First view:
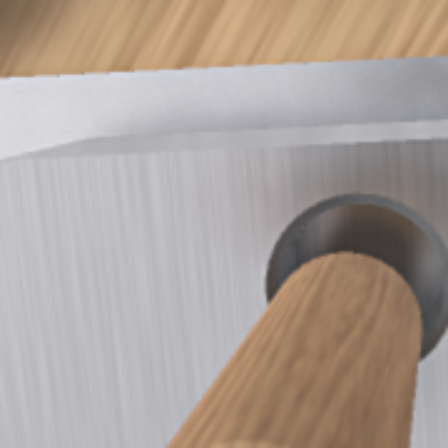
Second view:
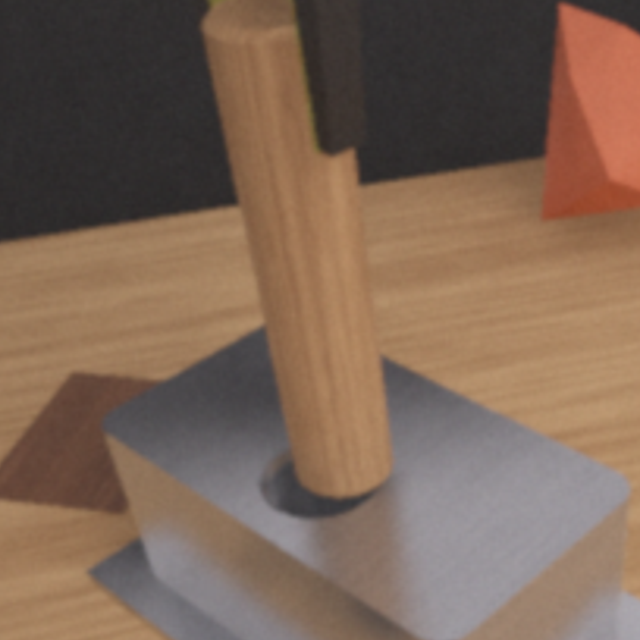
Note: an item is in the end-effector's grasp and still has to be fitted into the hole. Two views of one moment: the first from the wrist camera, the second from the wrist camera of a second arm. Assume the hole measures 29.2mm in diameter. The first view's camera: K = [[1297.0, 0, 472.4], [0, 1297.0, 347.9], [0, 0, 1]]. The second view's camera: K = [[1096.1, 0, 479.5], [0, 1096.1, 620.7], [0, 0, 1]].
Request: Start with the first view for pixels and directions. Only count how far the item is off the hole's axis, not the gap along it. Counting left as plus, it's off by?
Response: 2.5 mm
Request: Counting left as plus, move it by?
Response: -2.5 mm
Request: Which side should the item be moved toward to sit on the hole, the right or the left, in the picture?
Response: right
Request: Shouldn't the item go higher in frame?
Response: Yes
